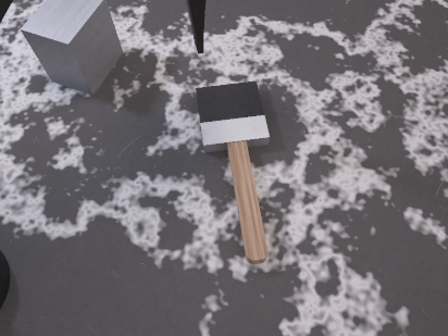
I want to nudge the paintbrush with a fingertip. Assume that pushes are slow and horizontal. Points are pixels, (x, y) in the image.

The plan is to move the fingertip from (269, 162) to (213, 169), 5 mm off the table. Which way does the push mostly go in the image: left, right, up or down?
left

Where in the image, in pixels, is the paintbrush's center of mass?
(236, 143)

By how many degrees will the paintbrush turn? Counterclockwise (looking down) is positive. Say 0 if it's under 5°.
-26
